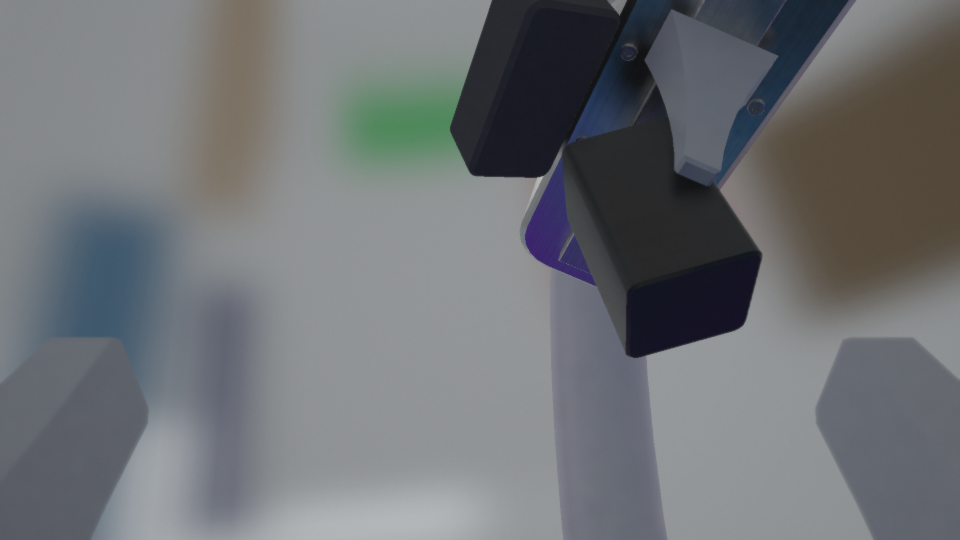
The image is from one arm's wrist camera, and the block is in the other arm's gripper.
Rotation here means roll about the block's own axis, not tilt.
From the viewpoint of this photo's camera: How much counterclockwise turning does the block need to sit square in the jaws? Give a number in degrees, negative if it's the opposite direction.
-27
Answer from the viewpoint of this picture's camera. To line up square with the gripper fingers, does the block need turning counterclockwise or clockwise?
Clockwise
